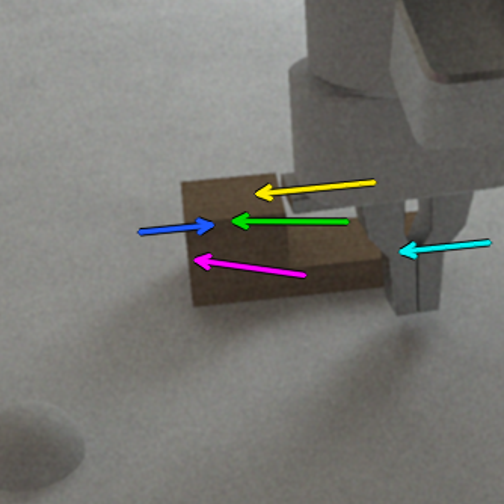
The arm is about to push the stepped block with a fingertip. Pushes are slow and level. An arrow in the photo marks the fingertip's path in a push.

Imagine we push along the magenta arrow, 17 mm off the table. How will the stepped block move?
It slides, and turns clockwise by about 15° (seen from above).
